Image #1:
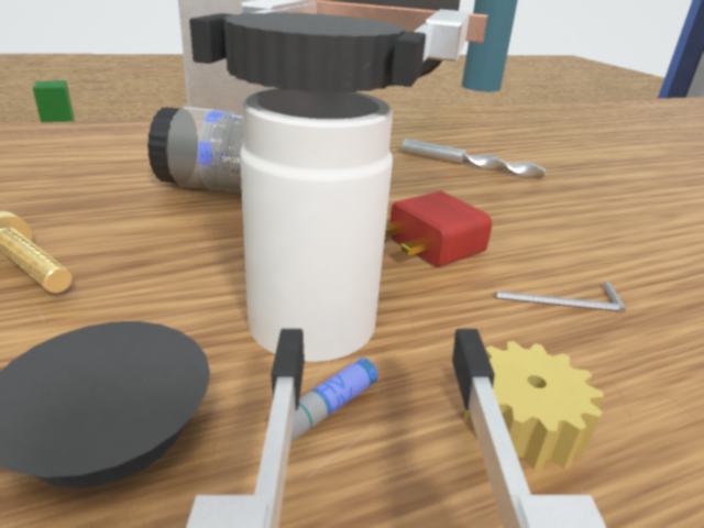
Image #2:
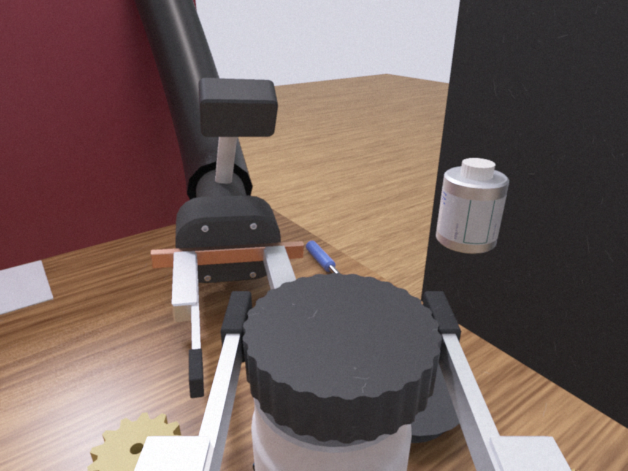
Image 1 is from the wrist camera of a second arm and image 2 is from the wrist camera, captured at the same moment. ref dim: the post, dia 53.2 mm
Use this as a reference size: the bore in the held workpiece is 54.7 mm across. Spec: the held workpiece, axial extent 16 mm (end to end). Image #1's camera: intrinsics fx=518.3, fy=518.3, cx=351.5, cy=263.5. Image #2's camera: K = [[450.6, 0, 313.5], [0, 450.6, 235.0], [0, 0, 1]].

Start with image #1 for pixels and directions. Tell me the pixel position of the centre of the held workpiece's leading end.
[315, 72]

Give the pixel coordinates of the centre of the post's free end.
[318, 102]

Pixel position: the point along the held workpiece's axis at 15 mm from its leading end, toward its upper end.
[316, 25]

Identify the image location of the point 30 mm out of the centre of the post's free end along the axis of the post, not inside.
[321, 9]

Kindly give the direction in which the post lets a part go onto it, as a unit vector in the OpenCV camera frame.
[-0.06, 0.86, 0.51]

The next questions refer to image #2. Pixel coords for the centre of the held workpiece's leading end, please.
[339, 363]

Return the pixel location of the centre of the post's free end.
[332, 381]

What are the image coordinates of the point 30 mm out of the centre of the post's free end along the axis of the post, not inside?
[333, 309]

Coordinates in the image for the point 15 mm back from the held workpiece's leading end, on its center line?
[340, 326]

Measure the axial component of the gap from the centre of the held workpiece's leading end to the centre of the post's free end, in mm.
9.7 mm

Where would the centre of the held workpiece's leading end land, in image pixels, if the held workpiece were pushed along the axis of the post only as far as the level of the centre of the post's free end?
[338, 385]

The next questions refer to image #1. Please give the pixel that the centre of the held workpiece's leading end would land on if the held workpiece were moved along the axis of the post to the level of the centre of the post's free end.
[314, 100]

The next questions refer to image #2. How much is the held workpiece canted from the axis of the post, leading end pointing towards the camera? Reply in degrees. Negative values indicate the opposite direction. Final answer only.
0

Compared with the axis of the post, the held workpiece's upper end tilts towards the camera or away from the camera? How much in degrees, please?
0 degrees

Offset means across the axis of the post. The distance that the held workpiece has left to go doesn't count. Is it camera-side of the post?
Yes.

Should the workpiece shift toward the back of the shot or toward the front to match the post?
Toward the back

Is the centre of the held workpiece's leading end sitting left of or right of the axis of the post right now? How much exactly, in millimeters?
right, 2.4 mm

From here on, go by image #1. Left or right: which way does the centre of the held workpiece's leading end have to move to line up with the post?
right

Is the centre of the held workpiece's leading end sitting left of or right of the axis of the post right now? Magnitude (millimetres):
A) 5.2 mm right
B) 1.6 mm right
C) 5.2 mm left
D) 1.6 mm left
D
